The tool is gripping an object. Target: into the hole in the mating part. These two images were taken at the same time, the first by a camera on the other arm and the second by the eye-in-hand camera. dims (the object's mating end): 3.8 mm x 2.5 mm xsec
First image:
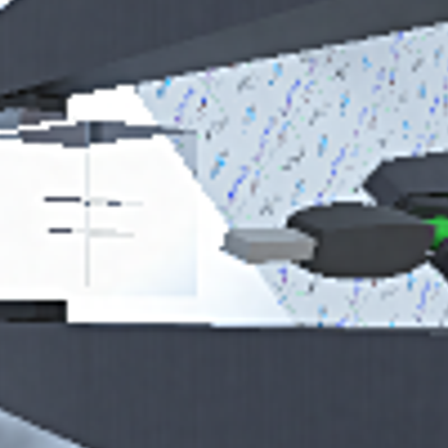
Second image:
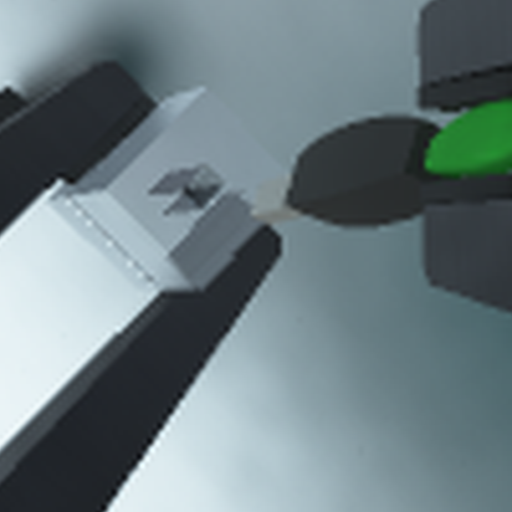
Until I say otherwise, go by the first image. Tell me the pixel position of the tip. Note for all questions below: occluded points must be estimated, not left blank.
[235, 246]

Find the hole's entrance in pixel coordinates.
[132, 219]

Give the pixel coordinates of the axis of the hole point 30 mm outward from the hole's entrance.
[314, 230]

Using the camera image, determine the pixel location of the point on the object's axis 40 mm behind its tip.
[427, 237]

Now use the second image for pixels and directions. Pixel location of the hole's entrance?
[204, 187]

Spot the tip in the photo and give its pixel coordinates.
[264, 204]

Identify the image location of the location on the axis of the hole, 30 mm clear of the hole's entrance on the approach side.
[322, 171]

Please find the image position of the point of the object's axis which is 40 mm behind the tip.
[456, 150]

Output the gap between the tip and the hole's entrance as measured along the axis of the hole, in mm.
14.4 mm

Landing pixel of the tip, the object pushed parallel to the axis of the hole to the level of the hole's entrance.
[212, 209]

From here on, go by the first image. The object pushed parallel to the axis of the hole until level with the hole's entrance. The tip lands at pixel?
[140, 242]

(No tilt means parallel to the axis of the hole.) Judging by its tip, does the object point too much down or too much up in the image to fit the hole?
down

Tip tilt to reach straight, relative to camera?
3° away from the camera.

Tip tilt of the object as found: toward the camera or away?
As found, the tip is tilted 3° toward the camera.

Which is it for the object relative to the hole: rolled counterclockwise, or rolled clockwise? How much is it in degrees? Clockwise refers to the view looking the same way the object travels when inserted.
Unclear from this view: probably between 5 deg clockwise and 32 deg counterclockwise. A closer look or another angle would help.

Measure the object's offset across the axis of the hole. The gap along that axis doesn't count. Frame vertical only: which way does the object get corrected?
Toward the top

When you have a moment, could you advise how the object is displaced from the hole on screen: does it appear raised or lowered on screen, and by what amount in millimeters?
Lowered, 2.3 mm

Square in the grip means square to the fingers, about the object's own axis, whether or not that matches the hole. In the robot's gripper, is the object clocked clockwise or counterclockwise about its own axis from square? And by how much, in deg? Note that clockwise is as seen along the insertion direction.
Hard to tell from this view: probably between 46 deg clockwise and 8 deg clockwise. I'd look again from closer, or from another side.

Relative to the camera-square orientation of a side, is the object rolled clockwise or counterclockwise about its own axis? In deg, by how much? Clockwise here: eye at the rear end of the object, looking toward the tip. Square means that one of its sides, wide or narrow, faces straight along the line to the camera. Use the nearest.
Can't tell exactly from this view: probably between 9 deg counterclockwise and 48 deg counterclockwise. A closer look or another angle would help.

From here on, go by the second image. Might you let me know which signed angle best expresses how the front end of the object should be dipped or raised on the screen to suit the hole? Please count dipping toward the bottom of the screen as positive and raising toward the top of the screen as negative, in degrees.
-4°

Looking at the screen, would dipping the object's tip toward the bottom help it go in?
No
